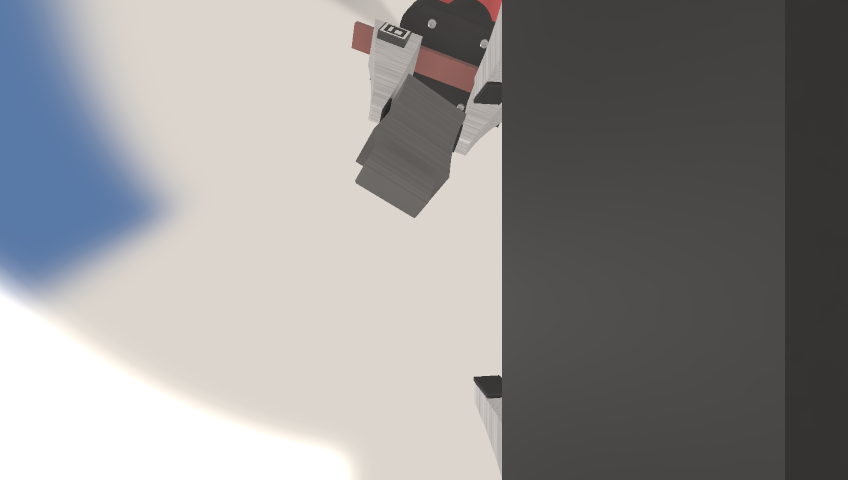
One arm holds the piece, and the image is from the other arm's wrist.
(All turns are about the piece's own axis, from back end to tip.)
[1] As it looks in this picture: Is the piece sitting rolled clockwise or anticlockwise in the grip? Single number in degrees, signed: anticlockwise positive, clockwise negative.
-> -15.5
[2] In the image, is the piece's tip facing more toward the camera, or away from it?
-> Toward
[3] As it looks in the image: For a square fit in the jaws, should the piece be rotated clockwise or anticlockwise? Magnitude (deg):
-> 15.5° anticlockwise
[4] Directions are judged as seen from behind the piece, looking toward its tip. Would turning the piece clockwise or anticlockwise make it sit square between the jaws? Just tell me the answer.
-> Clockwise
